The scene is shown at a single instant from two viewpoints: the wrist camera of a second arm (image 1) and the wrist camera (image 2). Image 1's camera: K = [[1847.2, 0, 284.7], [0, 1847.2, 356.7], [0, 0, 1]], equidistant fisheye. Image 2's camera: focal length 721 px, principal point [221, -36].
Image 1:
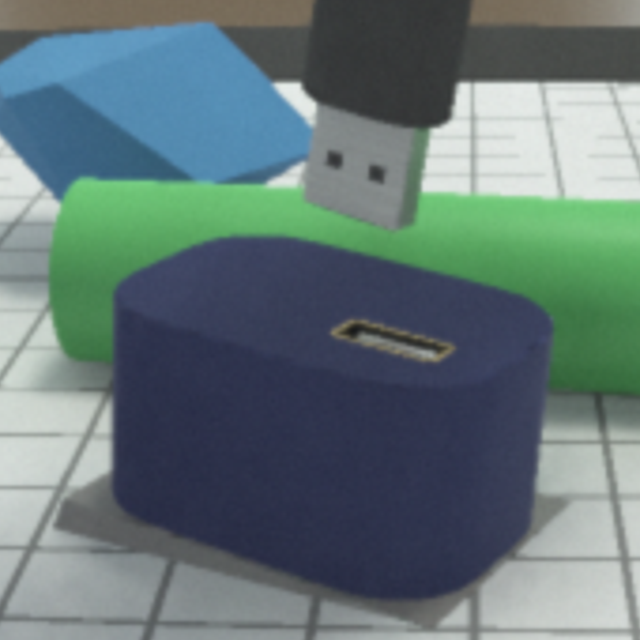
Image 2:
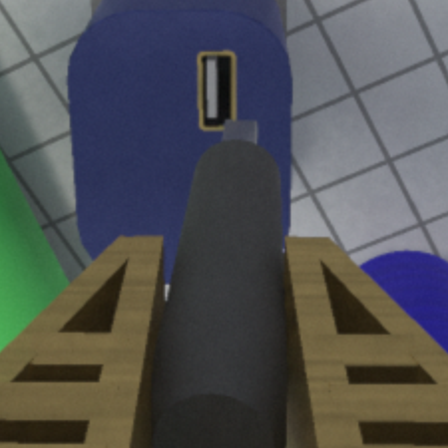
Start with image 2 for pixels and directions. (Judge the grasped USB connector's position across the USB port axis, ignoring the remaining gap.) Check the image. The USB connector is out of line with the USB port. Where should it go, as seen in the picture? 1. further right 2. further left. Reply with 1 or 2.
2

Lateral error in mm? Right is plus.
3.6 mm

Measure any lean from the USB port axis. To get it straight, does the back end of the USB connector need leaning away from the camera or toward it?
Away from the camera

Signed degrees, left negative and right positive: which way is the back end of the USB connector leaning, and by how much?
-3°

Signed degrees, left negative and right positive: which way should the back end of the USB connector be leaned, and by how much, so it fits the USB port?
+3°

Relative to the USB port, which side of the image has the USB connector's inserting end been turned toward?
Right

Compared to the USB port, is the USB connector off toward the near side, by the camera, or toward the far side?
Toward the far side, 3.5 mm.

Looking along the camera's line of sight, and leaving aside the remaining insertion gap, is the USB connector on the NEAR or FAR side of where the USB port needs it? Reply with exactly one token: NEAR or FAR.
FAR
